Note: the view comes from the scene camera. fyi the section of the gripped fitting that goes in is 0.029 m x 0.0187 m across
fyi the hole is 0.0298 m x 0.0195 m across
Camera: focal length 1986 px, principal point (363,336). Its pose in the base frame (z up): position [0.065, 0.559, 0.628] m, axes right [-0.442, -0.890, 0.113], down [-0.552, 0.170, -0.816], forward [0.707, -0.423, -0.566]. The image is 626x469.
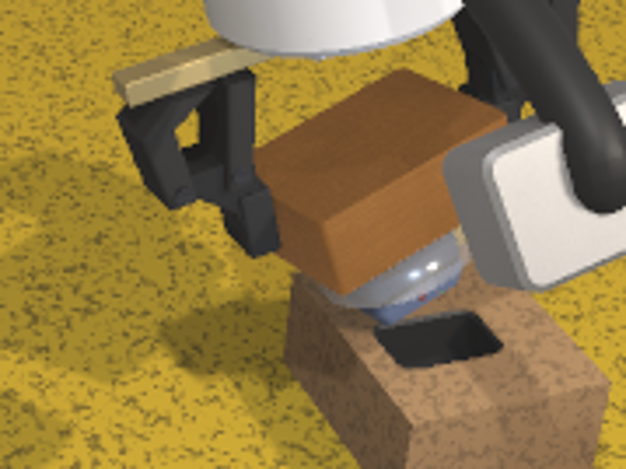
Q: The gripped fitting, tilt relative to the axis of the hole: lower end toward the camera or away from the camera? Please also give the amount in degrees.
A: Away, 3 degrees

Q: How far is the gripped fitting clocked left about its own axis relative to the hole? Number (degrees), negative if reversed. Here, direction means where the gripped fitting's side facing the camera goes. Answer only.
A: -8

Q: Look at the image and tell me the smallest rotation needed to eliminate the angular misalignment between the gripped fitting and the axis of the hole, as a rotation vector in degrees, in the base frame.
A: [19, -9, 0]

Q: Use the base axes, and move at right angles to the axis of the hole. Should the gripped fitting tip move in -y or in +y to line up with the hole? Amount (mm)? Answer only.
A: -y, 3.7 mm

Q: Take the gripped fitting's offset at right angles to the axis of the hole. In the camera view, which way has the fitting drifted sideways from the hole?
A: To the left

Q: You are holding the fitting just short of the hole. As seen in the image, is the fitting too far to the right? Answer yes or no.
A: No

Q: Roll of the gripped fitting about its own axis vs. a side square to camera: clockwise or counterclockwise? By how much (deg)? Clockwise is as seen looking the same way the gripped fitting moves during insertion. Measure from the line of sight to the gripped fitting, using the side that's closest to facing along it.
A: Counterclockwise, 27 degrees

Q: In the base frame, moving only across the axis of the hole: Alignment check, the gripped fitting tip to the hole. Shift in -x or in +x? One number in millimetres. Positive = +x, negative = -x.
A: -12.2

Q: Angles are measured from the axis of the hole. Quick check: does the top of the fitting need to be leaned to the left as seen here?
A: No.

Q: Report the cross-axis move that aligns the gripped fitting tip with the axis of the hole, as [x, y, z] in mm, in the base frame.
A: [-12.2, -3.7, 0.0]

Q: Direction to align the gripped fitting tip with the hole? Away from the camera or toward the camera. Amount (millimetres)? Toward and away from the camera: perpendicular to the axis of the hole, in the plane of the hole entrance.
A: Toward, 8.2 mm

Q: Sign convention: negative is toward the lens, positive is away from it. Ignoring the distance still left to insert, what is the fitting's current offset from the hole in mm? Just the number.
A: 8.2
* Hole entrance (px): (437,338)
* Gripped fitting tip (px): (407,293)
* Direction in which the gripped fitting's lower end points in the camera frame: [0.24, 0.79, 0.56]
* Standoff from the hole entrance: 7.1 mm
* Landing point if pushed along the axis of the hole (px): (404,315)
